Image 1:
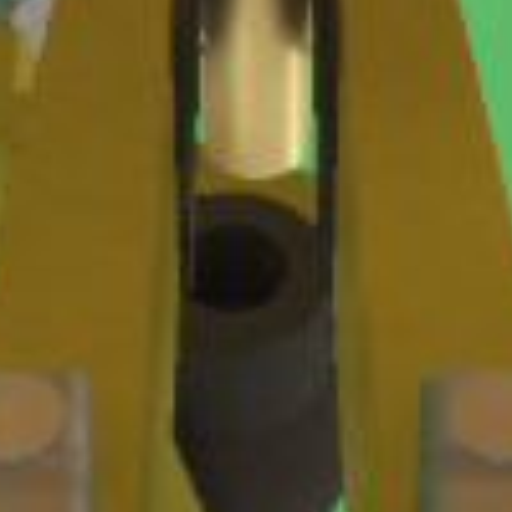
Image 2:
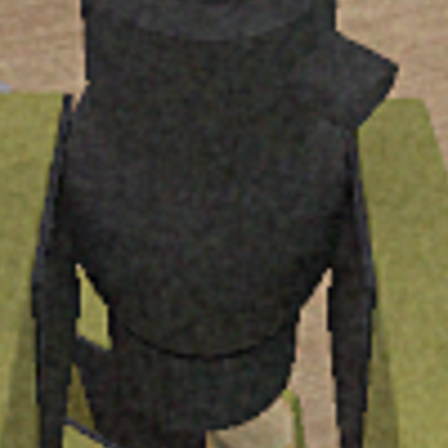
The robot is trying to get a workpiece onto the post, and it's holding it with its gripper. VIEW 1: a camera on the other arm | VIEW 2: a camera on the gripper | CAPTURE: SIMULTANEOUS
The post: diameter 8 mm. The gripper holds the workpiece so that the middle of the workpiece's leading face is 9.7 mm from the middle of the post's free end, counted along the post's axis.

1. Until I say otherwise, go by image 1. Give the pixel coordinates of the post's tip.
(256,145)
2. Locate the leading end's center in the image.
(232,266)
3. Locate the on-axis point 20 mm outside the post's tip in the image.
(256,309)
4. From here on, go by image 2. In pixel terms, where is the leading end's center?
(202,352)
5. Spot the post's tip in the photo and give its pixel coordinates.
(250,418)
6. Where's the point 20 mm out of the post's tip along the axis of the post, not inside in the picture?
(254,290)
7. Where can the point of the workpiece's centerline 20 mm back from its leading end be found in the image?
(205,210)
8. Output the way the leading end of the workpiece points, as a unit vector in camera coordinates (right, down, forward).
[-0.02, 0.62, 0.79]
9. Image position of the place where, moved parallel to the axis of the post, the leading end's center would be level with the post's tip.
(203,410)
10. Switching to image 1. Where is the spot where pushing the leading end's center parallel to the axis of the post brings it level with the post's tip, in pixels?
(231,183)
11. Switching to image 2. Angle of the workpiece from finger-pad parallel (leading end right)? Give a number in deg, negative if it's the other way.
0.0
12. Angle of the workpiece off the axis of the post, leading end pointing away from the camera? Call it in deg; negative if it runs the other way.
0.8
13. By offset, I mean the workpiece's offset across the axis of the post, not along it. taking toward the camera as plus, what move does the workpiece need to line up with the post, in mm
+1 mm
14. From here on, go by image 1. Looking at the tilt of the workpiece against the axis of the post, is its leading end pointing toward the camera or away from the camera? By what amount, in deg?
Toward, 1.3 degrees
